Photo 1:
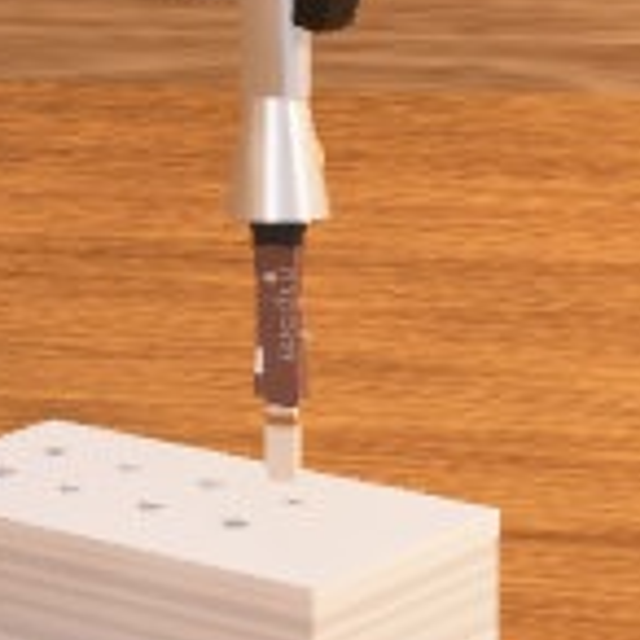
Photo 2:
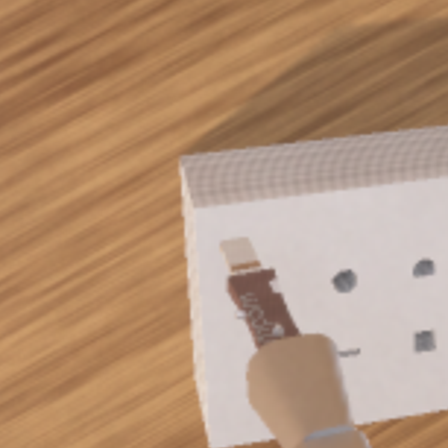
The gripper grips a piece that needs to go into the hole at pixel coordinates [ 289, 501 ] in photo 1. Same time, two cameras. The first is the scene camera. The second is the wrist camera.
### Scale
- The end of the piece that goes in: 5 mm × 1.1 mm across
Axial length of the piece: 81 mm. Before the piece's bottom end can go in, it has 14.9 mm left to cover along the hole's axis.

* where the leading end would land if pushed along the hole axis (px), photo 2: (221, 204)
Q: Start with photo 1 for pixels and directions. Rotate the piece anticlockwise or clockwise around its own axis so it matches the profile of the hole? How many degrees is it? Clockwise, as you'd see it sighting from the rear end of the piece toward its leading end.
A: Hard to tell from this view: somewhere between 25° clockwise and 6° anticlockwise. A closer look or another angle would help.
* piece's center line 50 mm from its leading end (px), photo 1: (276, 129)
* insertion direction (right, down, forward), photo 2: [-0.26, -0.30, 0.92]
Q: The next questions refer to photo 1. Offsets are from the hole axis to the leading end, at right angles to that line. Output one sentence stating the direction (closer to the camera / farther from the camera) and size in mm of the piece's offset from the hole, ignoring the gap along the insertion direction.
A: The piece is 40.8 mm closer to the camera.
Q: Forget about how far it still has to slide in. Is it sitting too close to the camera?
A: Yes
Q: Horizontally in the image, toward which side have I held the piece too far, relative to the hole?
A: The left.
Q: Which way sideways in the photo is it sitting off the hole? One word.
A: left
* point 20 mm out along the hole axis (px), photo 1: (289, 375)
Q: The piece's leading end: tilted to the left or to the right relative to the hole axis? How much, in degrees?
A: right, 1°
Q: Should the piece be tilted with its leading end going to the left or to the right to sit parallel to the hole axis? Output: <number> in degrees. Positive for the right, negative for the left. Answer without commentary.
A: -1
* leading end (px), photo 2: (233, 241)
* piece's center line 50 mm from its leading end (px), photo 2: (318, 430)
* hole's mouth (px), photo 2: (347, 353)
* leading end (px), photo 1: (283, 481)
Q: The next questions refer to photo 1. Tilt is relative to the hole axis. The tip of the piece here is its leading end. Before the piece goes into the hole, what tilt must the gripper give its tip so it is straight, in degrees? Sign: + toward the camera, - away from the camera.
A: -7°
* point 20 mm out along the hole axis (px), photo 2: (372, 412)
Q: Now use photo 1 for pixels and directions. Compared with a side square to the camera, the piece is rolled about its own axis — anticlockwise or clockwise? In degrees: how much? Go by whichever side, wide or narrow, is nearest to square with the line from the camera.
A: Unclear from this view: probably between 57° clockwise and 0°. I'd look again from closer, or from another side.
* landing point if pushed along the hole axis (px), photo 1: (283, 582)
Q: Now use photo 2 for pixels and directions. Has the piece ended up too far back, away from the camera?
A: No
